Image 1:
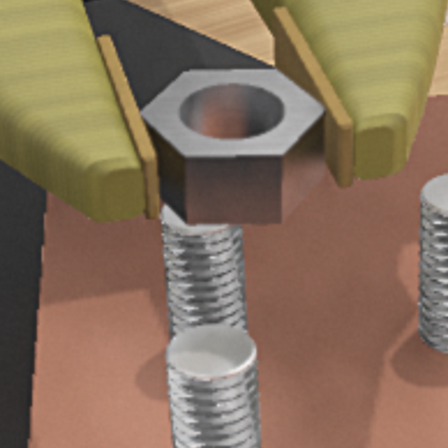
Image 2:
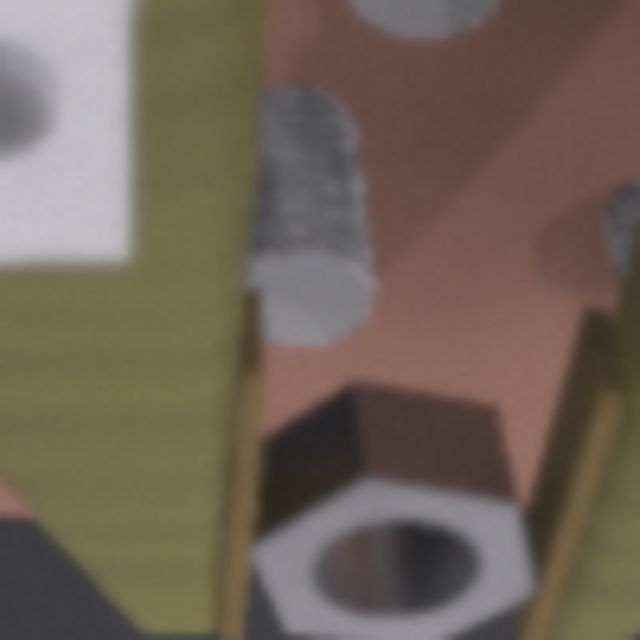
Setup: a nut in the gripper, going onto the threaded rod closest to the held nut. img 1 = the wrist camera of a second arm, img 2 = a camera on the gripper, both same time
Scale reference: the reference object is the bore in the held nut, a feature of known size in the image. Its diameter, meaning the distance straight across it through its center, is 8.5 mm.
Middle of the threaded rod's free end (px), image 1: (210, 348)
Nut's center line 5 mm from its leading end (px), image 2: (393, 542)
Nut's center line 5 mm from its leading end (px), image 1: (231, 130)
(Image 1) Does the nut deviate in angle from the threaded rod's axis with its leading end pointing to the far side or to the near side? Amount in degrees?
Far side, 4°
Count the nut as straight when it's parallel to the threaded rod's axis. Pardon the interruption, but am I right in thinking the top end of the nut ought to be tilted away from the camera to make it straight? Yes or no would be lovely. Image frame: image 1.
Yes
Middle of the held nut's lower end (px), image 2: (383, 466)
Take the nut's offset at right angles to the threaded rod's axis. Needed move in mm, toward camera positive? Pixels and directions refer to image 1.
2.4 mm
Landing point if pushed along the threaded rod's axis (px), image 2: (362, 278)
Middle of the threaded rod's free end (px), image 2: (305, 300)
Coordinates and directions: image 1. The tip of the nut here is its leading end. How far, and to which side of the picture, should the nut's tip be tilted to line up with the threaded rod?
2° to the right
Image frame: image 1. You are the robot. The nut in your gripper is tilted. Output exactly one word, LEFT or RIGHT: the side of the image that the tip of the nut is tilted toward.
LEFT
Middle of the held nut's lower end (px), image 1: (232, 181)
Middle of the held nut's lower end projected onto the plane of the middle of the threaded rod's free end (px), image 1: (239, 330)
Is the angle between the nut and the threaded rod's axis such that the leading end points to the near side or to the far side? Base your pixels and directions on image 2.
Near side
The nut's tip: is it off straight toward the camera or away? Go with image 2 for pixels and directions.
Toward, by 4°.
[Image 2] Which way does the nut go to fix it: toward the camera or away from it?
Away from the camera, 1.4 mm.
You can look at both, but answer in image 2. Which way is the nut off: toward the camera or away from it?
Toward the camera, 1.4 mm.
